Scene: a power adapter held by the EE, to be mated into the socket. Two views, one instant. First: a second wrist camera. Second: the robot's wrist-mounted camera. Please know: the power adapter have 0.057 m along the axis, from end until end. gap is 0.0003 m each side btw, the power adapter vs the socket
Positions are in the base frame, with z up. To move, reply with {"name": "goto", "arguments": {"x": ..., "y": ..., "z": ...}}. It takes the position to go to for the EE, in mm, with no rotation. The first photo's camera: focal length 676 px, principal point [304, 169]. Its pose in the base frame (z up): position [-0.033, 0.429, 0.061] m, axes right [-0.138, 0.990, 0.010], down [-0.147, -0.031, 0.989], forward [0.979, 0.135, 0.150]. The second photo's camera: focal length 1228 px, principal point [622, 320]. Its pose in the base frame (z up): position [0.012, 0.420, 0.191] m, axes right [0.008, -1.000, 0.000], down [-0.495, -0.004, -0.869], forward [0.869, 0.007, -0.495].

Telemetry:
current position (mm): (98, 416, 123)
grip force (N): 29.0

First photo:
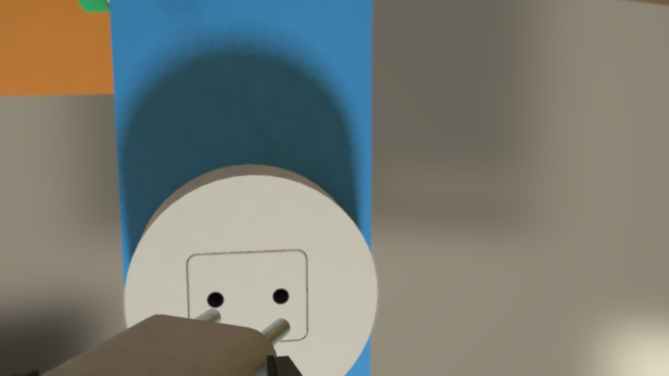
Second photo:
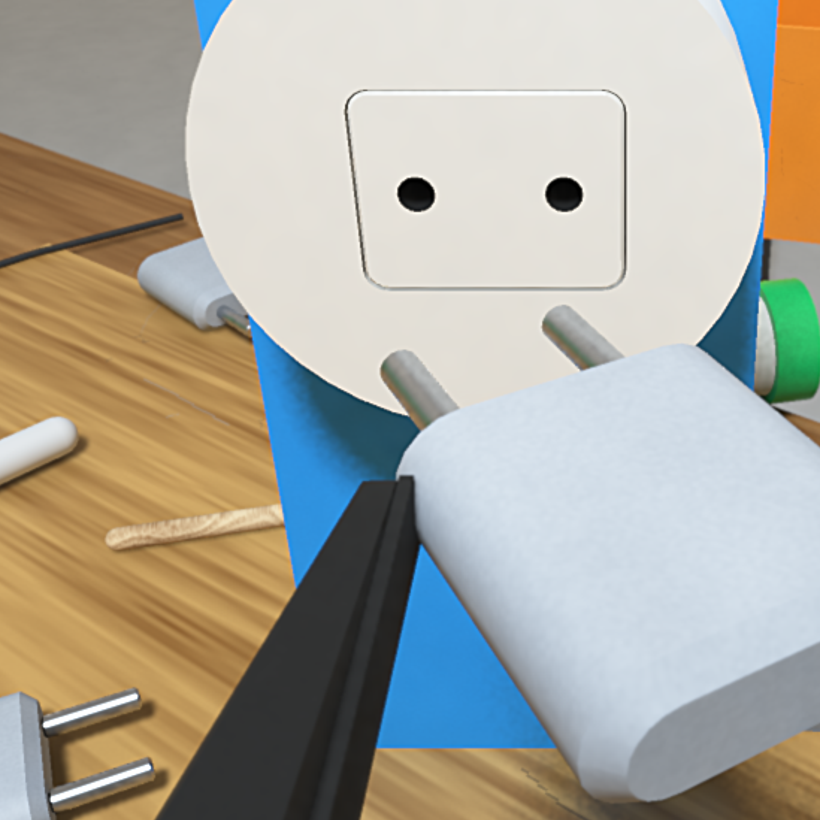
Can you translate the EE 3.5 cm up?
{"name": "goto", "arguments": {"x": 98, "y": 416, "z": 158}}
